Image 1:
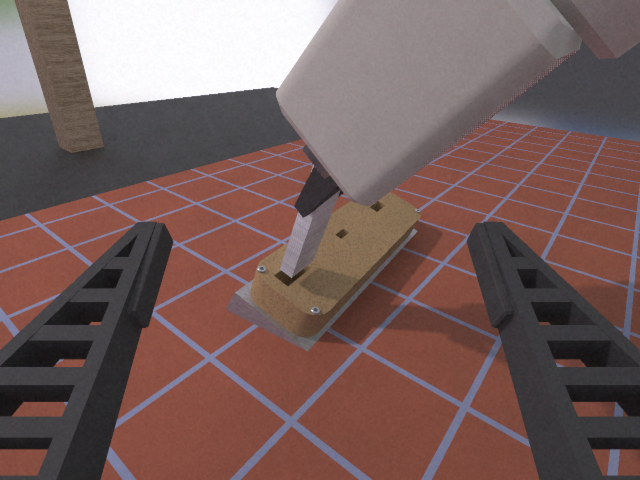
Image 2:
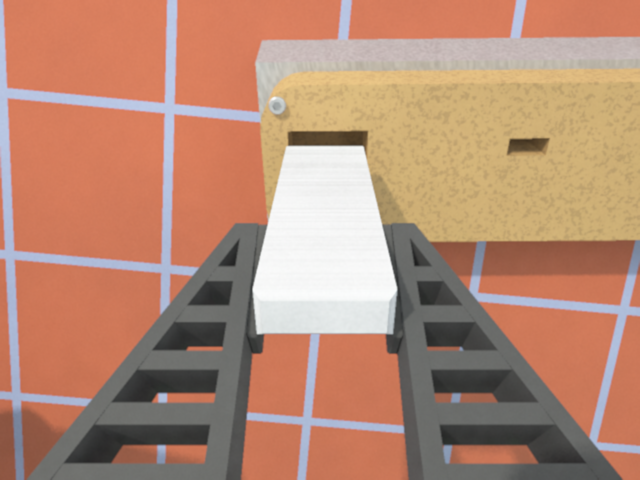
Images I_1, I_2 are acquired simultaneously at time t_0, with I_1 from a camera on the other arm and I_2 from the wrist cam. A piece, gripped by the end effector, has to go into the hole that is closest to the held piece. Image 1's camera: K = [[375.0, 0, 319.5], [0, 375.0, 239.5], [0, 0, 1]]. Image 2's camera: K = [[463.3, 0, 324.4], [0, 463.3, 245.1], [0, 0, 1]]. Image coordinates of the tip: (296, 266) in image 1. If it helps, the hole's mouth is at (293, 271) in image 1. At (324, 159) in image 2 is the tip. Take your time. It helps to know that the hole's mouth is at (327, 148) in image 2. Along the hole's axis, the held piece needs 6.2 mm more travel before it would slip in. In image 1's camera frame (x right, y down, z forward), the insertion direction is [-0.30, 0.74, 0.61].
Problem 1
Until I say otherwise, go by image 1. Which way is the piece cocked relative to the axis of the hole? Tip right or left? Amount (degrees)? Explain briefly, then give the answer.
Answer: Tip at (296, 266)
30 mm back along its center line: (310, 227)
If it were straight, that would be at (310, 228)
The difference has a component of 0.7 px left
At about 1.85 px/mm, that's 0.7 / 1.85 = 0.4 mm
Its tail end leans asin(0.4 / 30) = 1° that way, so its tip points right
Answer: 1° right

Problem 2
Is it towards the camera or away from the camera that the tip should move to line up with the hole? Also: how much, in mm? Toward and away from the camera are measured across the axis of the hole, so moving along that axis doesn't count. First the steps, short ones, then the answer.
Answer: Image 1: tip at (296, 266), hole at (293, 271)
Image 2: tip at (324, 159), hole at (327, 148)
Let g be the gap along the axis, d the offset away from image 1's camera, and s the offset to the right in image 1
s ≈ 0.8 mm
In image 1 it looks 3.5 mm out along the axis: 0.73 g + 0.69 d = 3.5
In image 2 it looks -1.0 mm across the axis (right is positive): 0.92 d + 0.38 s = -1.0
Solving: g = 6.1 mm, d = -1.4 mm
Answer: 1.4 mm away

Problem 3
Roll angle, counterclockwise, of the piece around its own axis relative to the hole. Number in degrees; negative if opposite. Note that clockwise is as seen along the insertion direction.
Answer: 0
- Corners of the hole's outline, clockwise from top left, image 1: (273, 275), (297, 258), (311, 267), (287, 286)
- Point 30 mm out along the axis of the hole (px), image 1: (306, 234)
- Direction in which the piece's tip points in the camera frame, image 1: [-0.29, 0.74, 0.60]
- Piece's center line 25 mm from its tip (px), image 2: (324, 193)
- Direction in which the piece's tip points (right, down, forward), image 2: [0.00, -0.49, 0.87]
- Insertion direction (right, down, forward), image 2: [0.00, -0.50, 0.86]
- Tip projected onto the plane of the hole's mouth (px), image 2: (324, 152)
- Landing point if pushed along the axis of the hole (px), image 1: (293, 273)

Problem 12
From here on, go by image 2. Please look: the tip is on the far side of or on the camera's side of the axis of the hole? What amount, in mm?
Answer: 1.3 mm to the far side

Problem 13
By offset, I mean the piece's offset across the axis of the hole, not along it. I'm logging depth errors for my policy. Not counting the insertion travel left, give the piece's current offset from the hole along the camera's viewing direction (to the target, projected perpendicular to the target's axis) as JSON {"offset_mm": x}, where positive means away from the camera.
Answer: {"offset_mm": 1.3}
